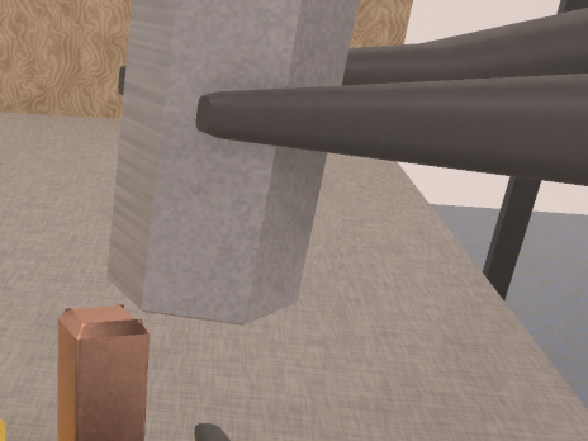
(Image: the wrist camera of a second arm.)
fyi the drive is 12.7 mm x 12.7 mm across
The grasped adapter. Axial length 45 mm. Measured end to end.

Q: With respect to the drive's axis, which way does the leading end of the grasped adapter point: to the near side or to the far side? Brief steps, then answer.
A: If it were straight, the grasped adapter would be seen about 76° from end-on
It's seen about 72° from end-on
Its back end leans 76 - 72 = 4° to the near side, so its leading end points to the far side
So: far side
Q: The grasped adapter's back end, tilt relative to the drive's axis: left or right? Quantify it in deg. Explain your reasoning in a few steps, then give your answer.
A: Leading end at [199, 291]
30 mm back along its center line: [229, 86]
If it were straight, that would be at [214, 85]
The difference has a component of 14.2 px right
At about 7.16 px/mm, that's 14.2 / 7.16 = 2.0 mm
Its back end leans asin(2.0 / 30) = 4° that way, so its leading end points left
So: 4 degrees right
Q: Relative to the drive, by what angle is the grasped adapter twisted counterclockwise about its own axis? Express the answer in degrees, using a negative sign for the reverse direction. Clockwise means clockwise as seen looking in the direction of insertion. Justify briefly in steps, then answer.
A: Across its leading end, its midline runs from [122, 294] to [272, 288]
Matched to the drive, that would run from [121, 293] to [273, 289]
So it's rolled about 2° counterclockwise
So: +2
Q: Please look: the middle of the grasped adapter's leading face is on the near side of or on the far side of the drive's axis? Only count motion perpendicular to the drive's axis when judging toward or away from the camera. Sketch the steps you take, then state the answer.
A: Leading end at [199, 291], drive at [103, 313]
Gap along the axis ≈ 5.4 mm
Pushed straight on, it lands at [197, 324]
Its miss has a component of 7.9 px to the near side
Scale that way ≈ 1.74 px/mm
Offset = 7.9 / 1.74 = 4.5 mm
So: near side
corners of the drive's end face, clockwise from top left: [64, 307], [122, 303], [143, 320], [81, 325]
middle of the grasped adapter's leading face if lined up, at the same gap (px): [103, 281]
